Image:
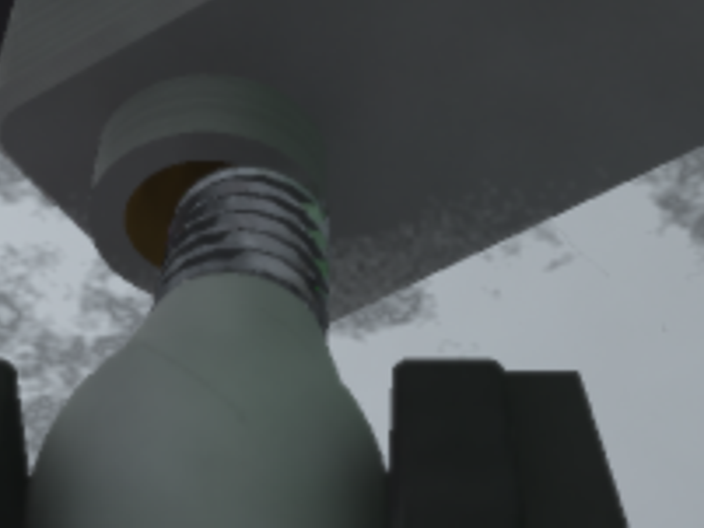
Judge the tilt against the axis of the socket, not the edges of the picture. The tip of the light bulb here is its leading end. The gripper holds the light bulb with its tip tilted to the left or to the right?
The tip is tilted to the right.
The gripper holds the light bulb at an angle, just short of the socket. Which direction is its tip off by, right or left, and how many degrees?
Right, 4 degrees
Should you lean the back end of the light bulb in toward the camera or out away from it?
away
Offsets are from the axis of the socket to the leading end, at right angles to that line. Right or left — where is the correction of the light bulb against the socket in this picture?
Left
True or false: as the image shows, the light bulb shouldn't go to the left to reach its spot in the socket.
False
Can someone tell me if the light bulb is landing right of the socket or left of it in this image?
It's landing right of it.
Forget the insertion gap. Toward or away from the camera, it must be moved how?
Away from the camera
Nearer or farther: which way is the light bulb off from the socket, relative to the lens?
Nearer
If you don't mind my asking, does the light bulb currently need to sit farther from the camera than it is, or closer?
farther
